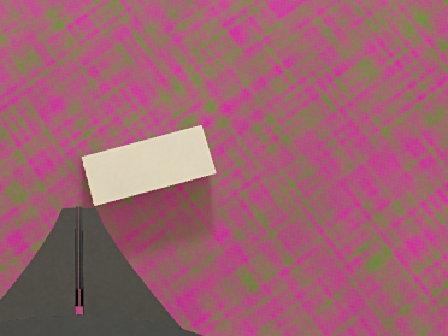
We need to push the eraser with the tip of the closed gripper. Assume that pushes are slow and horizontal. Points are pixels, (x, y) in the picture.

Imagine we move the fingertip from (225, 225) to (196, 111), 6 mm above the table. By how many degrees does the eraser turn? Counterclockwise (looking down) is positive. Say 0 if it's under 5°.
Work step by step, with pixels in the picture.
In the picture, it goes mostly up.
The center of mass is at (146, 165).
The push's line passes right of the center of mass.
Pushing up, right of the center of mass, turns it counterclockwise.
Answer: 43
